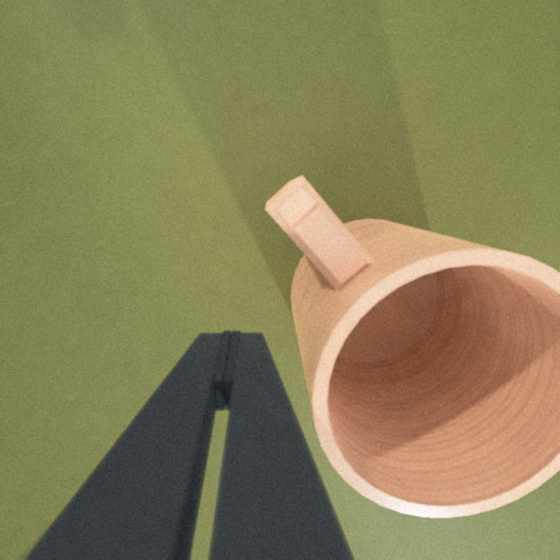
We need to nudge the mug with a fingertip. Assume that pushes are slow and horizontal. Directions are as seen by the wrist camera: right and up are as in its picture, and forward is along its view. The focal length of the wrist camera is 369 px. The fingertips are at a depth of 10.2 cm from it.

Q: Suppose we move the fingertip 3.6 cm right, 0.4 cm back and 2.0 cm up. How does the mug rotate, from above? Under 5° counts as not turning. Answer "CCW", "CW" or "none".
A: CW

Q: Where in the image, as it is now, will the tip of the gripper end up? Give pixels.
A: (365, 270)

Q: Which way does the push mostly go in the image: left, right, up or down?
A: right

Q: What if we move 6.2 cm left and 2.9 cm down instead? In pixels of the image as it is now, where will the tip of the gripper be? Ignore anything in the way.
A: (7, 449)

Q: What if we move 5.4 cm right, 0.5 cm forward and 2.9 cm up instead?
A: (421, 239)
